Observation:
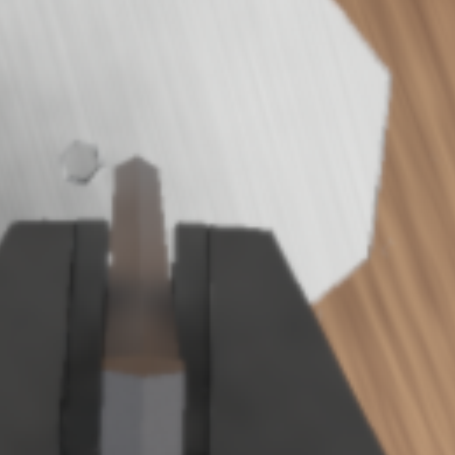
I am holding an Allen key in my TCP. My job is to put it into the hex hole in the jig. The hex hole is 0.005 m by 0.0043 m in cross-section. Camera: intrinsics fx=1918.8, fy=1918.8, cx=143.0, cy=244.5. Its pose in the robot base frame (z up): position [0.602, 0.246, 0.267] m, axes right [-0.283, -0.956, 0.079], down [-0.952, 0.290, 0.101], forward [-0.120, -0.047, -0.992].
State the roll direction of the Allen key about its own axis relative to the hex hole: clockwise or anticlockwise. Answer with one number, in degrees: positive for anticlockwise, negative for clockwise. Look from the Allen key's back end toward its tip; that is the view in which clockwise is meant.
-18
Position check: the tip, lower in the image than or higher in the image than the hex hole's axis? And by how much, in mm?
Higher, 2.4 mm
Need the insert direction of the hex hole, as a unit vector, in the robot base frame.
[0.00, 0.00, -1.00]
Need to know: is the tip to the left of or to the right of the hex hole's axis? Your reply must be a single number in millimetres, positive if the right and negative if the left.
1.7
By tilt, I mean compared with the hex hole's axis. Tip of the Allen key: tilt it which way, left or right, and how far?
4° to the left
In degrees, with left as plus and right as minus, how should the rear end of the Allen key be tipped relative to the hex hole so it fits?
-4°
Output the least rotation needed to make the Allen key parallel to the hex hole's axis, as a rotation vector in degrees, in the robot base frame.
[5, 3, 0]
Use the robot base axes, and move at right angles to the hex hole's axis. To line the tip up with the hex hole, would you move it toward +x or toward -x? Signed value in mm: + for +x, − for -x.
-1.9
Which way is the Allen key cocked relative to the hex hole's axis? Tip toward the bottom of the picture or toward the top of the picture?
Up
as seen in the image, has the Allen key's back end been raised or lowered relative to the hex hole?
it's been lowered.
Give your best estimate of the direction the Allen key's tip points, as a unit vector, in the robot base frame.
[0.06, -0.09, -0.99]
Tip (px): [136, 179]
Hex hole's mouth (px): [82, 163]
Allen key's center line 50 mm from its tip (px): [139, 295]
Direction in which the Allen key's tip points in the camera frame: [-0.01, -0.18, 0.98]
